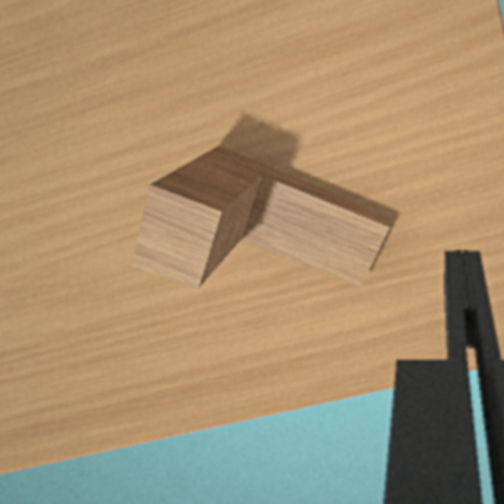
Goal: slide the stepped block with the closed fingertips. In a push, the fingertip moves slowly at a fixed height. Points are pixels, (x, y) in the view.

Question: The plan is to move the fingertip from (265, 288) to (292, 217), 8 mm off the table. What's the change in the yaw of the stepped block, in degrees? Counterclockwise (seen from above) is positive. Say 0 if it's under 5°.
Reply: 33
